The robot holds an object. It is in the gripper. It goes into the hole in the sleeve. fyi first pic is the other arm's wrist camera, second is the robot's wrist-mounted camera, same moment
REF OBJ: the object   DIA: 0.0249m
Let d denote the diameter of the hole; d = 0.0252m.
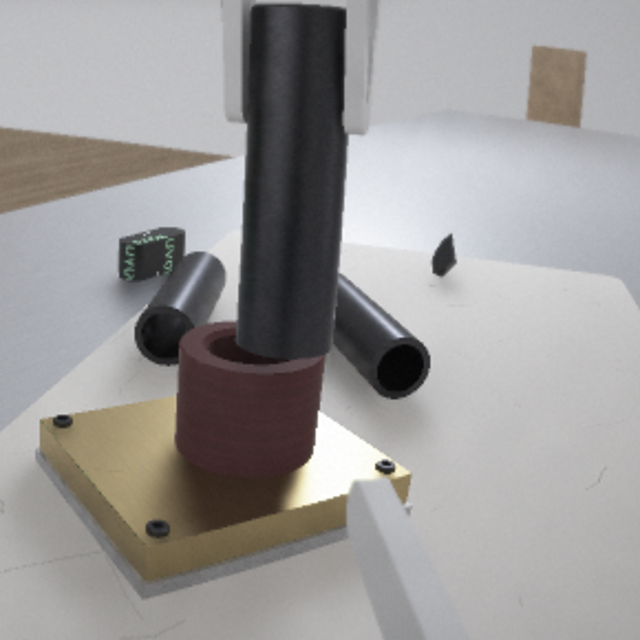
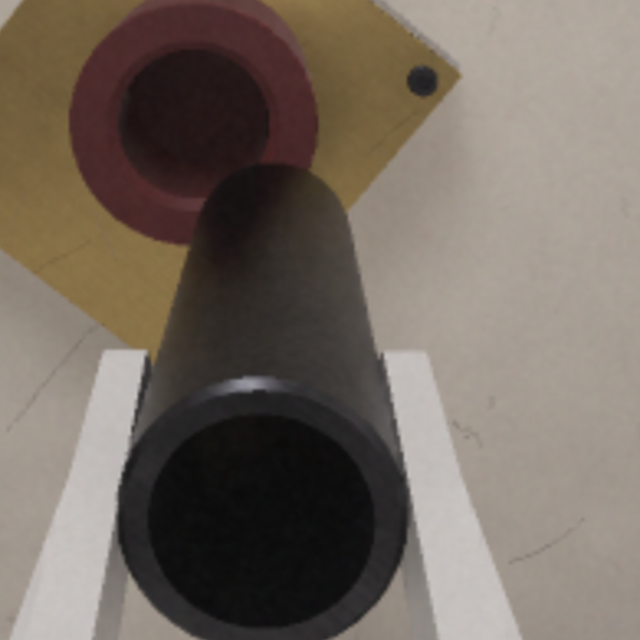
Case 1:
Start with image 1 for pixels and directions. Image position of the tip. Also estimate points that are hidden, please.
(283, 342)

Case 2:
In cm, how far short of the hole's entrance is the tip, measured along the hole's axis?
0.87 cm

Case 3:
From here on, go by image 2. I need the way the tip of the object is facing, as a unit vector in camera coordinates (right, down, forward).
[0.04, -0.13, 0.99]

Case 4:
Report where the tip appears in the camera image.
(272, 239)

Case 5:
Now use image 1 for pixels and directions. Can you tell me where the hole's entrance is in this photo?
(253, 345)

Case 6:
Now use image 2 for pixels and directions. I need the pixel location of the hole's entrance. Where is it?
(193, 126)

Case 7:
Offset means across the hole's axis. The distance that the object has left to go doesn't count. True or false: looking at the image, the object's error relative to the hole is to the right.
True

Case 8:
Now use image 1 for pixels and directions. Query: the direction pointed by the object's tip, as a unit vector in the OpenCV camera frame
[-0.02, 0.97, 0.24]

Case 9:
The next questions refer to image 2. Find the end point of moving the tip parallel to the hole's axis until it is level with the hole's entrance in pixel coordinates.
(272, 222)

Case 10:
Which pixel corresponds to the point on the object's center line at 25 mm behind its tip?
(270, 291)

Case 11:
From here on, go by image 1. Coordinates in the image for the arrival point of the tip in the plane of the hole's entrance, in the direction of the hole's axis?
(280, 374)

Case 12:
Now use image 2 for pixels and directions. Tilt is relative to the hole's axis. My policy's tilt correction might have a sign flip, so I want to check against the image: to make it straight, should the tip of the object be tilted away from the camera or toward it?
The tip should be tilted toward the camera.

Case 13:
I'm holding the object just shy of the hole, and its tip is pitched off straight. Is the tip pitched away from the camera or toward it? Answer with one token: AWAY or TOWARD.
AWAY

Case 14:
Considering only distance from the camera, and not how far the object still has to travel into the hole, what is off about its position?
It is too far from the camera

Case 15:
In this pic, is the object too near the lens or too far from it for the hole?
Too far

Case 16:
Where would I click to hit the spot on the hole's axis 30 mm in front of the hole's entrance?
(179, 175)

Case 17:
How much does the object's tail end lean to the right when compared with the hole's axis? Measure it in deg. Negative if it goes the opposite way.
-1

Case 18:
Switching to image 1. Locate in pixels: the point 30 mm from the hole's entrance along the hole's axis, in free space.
(260, 241)

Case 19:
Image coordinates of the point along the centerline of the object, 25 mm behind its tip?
(290, 247)

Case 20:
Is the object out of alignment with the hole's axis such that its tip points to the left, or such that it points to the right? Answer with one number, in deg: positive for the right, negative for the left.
0

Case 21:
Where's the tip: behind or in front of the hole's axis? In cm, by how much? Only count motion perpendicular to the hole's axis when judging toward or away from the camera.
in front, 1.92 cm

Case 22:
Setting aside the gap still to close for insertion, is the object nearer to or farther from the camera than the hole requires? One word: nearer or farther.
nearer
